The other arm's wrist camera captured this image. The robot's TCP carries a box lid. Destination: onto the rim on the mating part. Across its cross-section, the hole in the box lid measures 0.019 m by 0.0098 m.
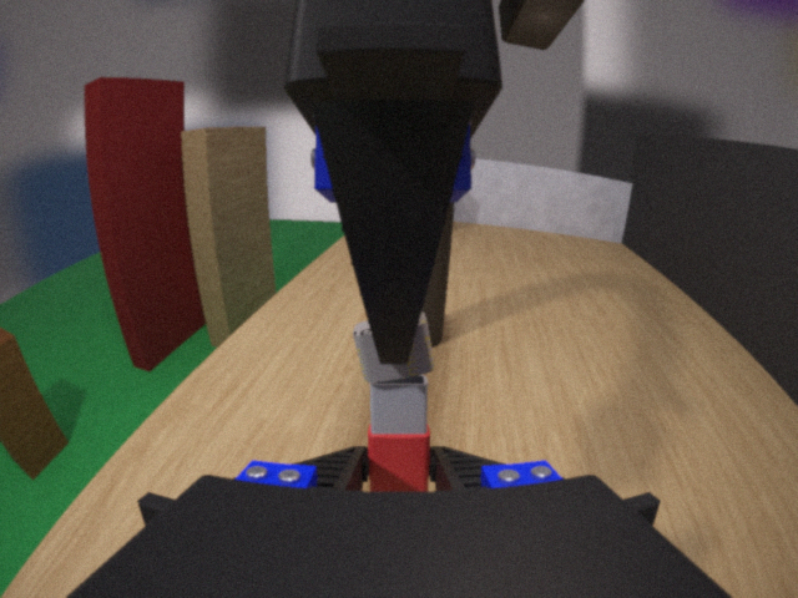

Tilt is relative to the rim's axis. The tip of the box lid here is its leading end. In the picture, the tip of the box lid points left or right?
right
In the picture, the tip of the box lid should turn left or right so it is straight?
left
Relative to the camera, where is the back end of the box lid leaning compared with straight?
Toward the camera
